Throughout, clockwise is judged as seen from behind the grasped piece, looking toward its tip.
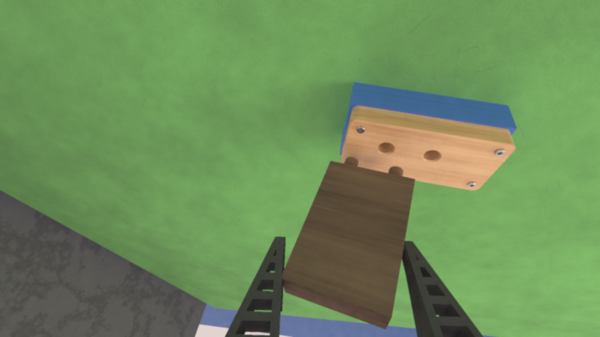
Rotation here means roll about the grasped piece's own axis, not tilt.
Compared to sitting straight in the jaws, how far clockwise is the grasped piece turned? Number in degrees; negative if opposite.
-8
